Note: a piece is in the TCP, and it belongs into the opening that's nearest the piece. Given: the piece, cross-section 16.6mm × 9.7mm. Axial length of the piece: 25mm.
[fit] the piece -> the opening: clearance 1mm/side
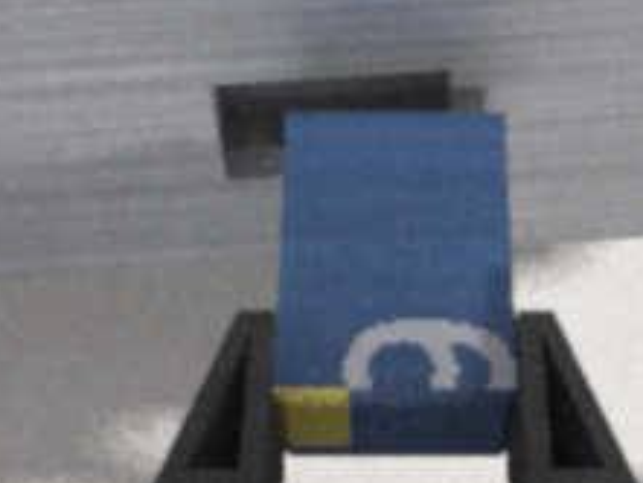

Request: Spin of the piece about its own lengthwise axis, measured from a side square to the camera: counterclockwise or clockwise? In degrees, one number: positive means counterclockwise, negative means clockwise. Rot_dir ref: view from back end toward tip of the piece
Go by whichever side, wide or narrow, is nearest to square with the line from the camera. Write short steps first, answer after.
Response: Across its tip, its midline runs from (299, 146) to (491, 146)
Square to the camera, that would run from (299, 146) to (491, 146)
So it's rolled about 0°
So: 0
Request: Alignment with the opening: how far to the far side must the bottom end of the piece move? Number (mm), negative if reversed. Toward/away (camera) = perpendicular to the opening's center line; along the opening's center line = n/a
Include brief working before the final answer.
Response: Tip at (395, 146), opening at (334, 128)
Gap along the axis ≈ 2.4 mm
Pushed straight in, it lands at (393, 122)
Its miss has a component of 1.8 px to the near side
Scale that way ≈ 8.2 px/mm
Offset = 1.8 / 8.2 = 0.2 mm
So: +0.2
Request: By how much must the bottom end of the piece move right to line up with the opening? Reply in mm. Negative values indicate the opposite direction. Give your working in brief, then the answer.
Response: Tip at (395, 146), opening at (334, 128)
Gap along the axis ≈ 2.4 mm
Pushed straight in, it lands at (393, 122)
Its miss has a component of 59.4 px right
Scale that way ≈ 12.53 px/mm
Offset = 59.4 / 12.53 = 4.7 mm
So: -4.7
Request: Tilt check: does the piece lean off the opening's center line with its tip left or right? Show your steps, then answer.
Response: Tip at (395, 146)
20 mm back along its center line: (395, 366)
If it were straight, that would be at (413, 365)
The difference has a component of 17.7 px left
At about 13.85 px/mm, that's 17.7 / 13.85 = 1.3 mm
Its back end leans asin(1.3 / 20) = 4° that way, so its tip points right
So: right
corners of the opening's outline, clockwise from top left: (207, 85), (451, 69), (449, 166), (228, 181)
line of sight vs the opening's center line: 50 degrees
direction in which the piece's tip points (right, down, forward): [0.00, -0.89, 0.46]
